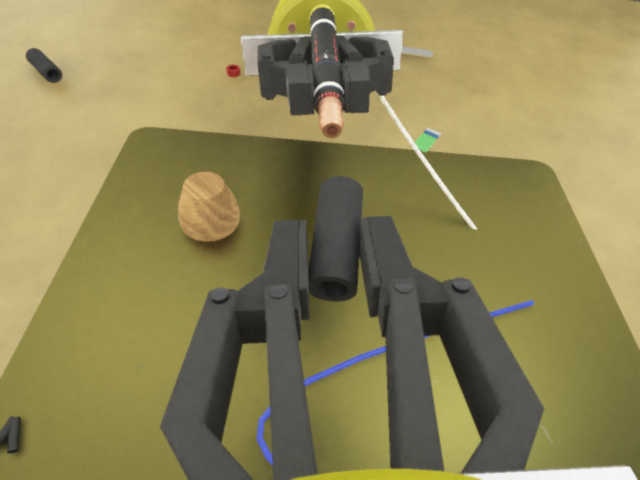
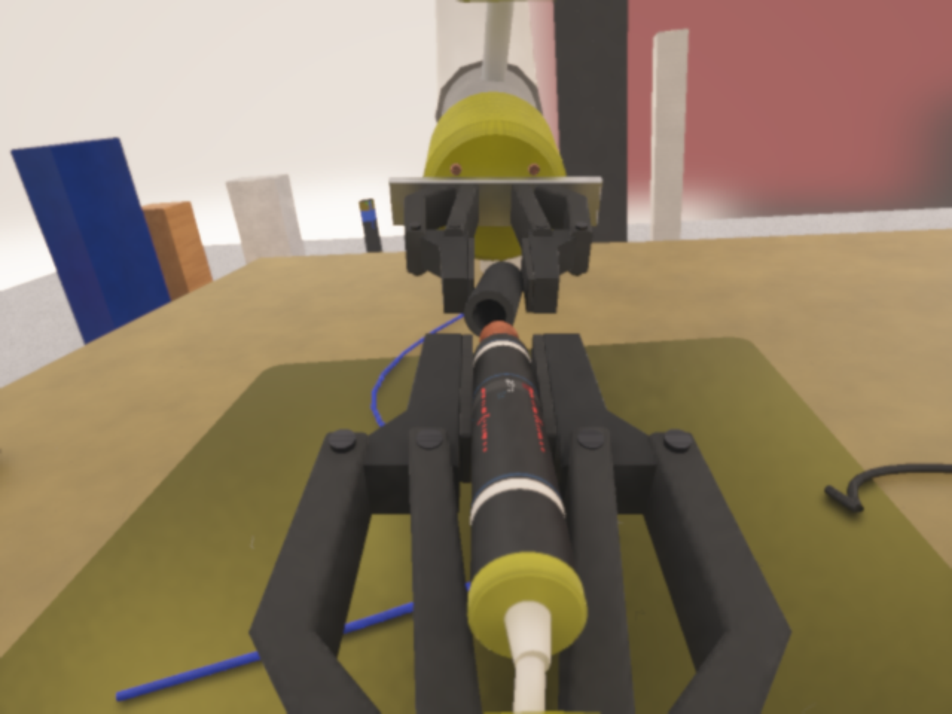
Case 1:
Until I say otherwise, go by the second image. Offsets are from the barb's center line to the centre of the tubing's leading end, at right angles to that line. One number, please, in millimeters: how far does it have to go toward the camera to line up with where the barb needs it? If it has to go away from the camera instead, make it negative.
+4 mm

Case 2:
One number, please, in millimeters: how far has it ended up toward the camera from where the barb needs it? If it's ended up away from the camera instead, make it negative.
-4 mm

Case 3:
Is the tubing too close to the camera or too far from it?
Too far

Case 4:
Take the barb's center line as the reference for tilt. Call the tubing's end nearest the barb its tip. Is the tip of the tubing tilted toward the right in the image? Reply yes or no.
no

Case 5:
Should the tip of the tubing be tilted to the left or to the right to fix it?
The tip should be tilted to the right.

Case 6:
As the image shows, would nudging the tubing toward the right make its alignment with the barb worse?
No

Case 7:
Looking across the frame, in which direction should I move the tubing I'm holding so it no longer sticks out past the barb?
To the right.
